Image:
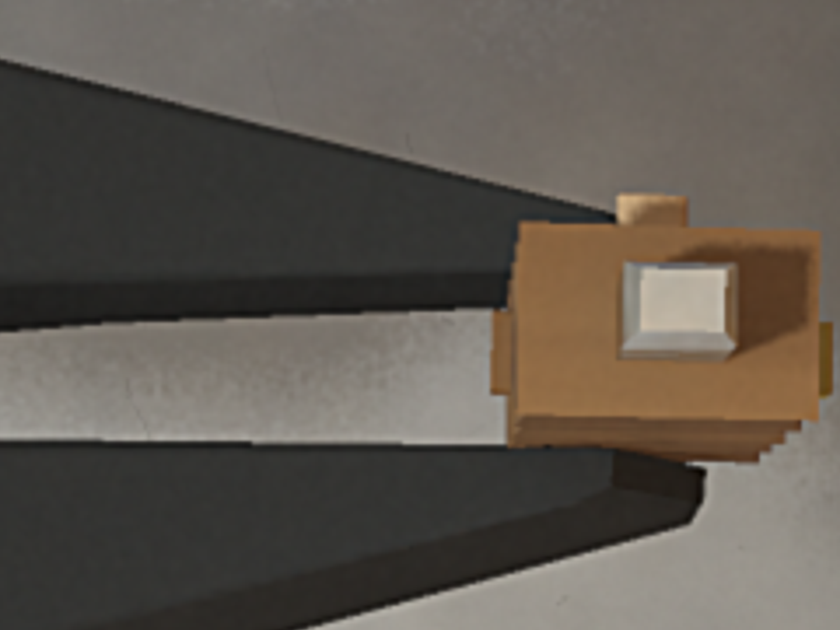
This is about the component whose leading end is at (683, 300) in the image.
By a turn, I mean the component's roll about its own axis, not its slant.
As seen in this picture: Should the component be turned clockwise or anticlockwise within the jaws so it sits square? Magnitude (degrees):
Clockwise, 4°
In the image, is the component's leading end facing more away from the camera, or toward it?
Toward
